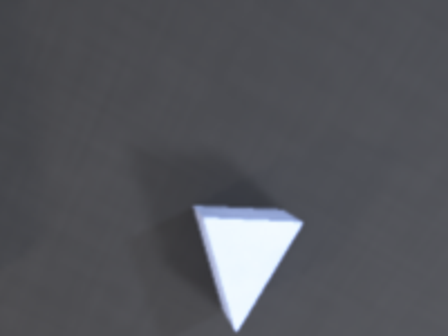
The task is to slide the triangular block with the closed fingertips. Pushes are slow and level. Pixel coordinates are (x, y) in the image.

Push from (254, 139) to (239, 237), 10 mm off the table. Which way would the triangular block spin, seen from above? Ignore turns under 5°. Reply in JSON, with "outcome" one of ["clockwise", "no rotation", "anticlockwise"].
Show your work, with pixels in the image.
In the image, it goes mostly down.
The center of mass is at (239, 251).
The push's line passes through the center of mass.
Pushing down, through the center of mass, slides it with almost no turn.
Answer: {"outcome": "no rotation"}
